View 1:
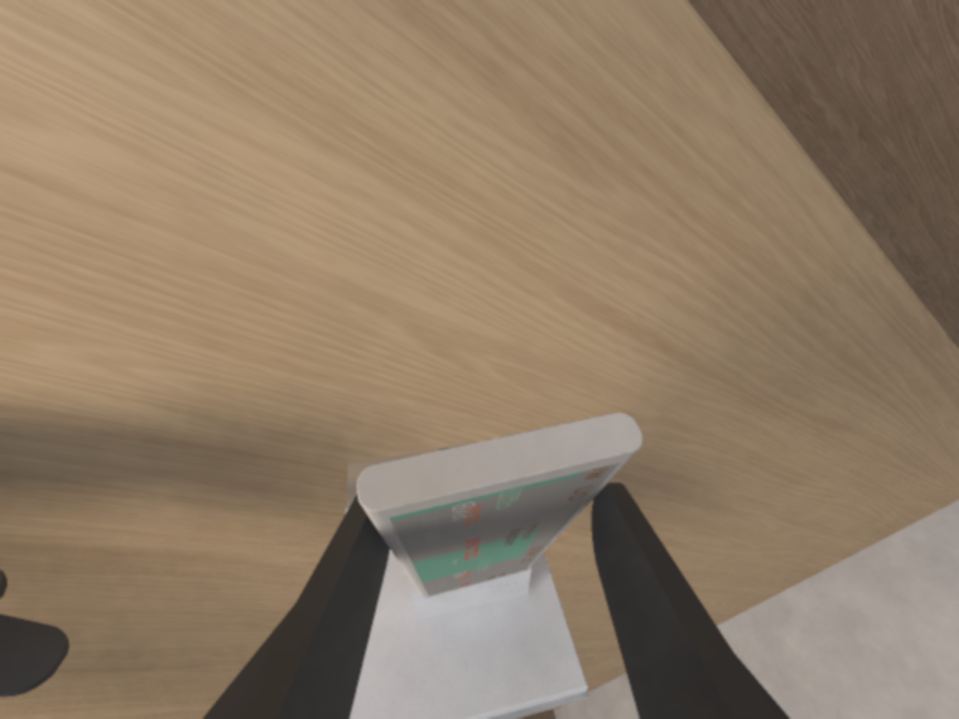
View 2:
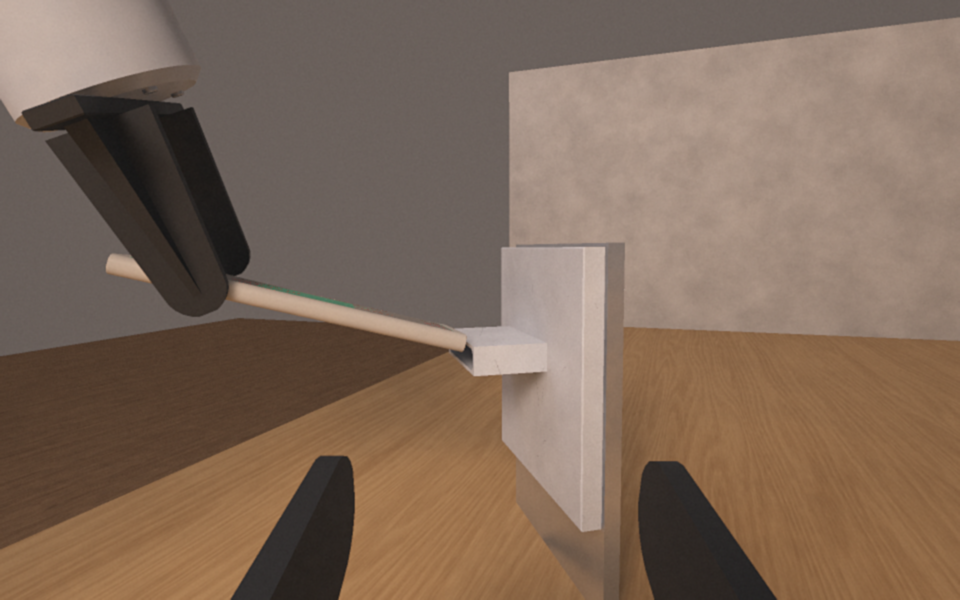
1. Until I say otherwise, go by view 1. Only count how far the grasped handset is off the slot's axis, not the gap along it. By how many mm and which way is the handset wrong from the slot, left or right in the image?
2 mm right

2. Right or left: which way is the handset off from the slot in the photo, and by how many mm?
Right, 2 mm

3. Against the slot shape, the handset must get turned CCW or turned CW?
CW

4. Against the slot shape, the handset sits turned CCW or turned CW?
CCW

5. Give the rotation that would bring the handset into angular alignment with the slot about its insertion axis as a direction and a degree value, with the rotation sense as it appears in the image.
clockwise 2 deg

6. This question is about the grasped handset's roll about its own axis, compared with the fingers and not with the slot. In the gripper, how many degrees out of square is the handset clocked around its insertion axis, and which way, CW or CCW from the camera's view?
15° CCW

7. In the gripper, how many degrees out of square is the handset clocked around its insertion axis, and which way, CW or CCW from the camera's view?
15° CCW

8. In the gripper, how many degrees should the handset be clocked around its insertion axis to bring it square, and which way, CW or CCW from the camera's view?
15° CW

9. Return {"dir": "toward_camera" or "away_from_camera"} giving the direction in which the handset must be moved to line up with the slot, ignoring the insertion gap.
{"dir": "away_from_camera"}

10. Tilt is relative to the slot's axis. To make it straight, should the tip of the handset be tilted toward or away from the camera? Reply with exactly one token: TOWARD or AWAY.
TOWARD

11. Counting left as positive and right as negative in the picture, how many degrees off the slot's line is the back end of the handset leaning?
-2°

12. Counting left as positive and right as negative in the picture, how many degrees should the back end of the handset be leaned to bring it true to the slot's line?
2°

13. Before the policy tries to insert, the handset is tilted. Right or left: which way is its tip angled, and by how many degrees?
Left, 2 degrees
